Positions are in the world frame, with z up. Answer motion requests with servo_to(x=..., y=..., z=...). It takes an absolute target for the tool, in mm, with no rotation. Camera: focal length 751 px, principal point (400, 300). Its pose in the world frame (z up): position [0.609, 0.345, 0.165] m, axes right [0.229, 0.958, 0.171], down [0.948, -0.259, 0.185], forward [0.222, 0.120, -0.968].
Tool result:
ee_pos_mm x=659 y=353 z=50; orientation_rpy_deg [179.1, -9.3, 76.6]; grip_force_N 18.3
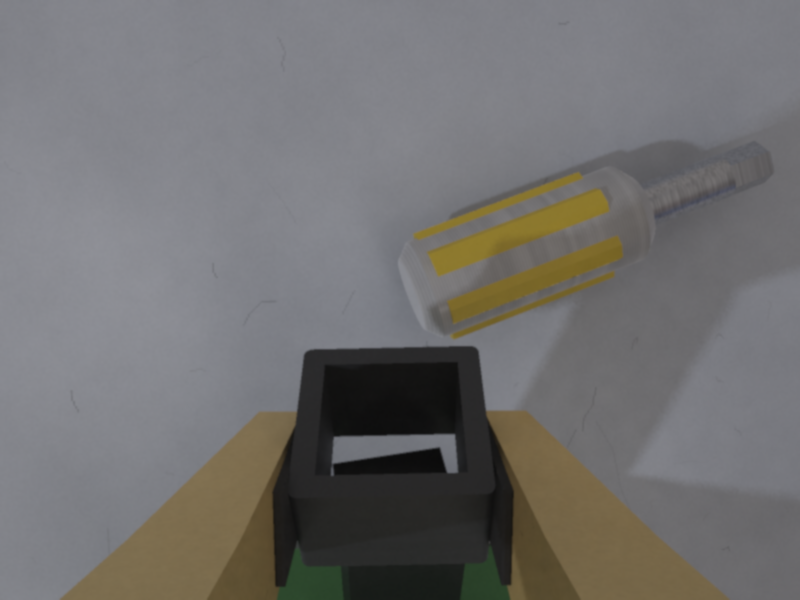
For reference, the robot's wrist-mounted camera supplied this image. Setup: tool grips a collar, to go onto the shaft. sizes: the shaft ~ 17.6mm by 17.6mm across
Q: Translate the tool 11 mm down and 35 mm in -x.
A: servo_to(x=624, y=353, z=39)
